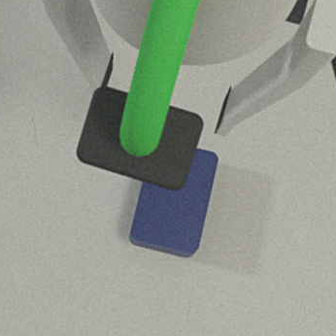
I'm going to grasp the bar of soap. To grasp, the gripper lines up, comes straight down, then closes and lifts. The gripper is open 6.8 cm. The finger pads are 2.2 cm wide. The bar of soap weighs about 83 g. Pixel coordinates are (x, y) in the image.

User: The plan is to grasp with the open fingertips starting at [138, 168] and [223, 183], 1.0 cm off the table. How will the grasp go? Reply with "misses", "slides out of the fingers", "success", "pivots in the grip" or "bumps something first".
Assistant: success
